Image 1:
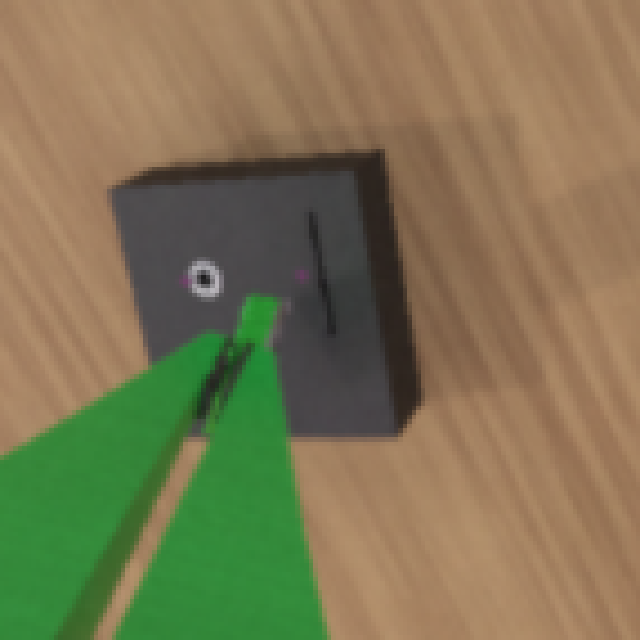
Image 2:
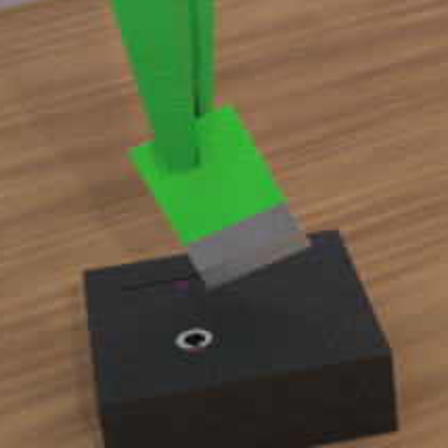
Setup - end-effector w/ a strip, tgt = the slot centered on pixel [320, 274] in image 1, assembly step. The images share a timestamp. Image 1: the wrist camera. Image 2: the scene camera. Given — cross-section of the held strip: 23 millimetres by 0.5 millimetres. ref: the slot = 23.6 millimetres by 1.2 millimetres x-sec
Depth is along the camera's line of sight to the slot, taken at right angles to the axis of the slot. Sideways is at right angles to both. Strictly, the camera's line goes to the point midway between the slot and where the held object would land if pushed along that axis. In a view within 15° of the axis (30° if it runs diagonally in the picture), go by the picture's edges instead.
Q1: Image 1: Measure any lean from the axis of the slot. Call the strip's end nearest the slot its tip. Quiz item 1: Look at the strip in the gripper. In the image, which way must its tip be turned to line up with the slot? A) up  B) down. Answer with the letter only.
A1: A

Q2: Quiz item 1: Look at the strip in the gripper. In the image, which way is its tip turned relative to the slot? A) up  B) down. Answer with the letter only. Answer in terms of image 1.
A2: B

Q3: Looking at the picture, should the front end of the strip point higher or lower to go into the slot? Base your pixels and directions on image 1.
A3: higher

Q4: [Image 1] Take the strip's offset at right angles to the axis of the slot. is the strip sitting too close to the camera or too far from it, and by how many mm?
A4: too far from the camera, 17.2 mm

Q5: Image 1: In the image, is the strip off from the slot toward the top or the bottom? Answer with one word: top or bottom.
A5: bottom

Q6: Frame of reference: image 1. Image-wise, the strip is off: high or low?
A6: Low

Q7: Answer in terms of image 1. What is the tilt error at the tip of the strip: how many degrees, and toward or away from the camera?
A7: 24.3° away from the camera

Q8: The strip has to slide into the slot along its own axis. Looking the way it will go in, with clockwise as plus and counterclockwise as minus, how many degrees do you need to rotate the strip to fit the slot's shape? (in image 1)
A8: -22.7°
